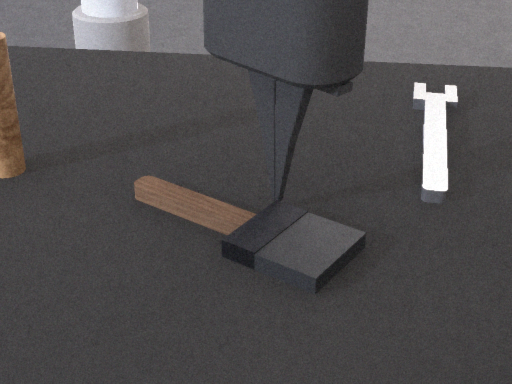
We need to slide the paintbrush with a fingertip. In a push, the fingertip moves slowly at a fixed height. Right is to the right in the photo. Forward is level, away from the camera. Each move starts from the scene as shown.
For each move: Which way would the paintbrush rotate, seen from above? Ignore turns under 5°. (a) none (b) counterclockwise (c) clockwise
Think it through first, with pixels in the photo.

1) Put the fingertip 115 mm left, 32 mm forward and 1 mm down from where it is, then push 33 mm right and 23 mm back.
Center of mass: [258, 230]
Path: [122, 179] to [163, 194]
The line of the push goes through the center of mass.
That leaves almost no lever to turn it.
Answer: a

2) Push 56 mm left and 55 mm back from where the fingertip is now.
Center of mass: [258, 230]
Path: [277, 200] to [193, 242]
Looking along the push, its line passes 19 mm right of the center of mass.
Pushing on the right turns it counterclockwise.
Answer: b

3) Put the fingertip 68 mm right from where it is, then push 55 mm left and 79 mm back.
Center of mass: [258, 230]
Path: [372, 201] to [301, 263]
Looking along the push, its line passes 44 mm left of the center of mass.
Pushing on the left turns it clockwise.
Answer: c

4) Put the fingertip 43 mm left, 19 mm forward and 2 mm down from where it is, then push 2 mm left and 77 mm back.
Center of mass: [258, 230]
Path: [218, 189] to [210, 246]
Looking along the push, its line passes 31 mm right of the center of mass.
Pushing on the right turns it counterclockwise.
Answer: b

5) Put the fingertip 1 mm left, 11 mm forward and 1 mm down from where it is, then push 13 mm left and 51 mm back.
Center of mass: [258, 230]
Path: [276, 194] to [258, 232]
The line of the push goes through the center of mass.
That leaves almost no lever to turn it.
Answer: a
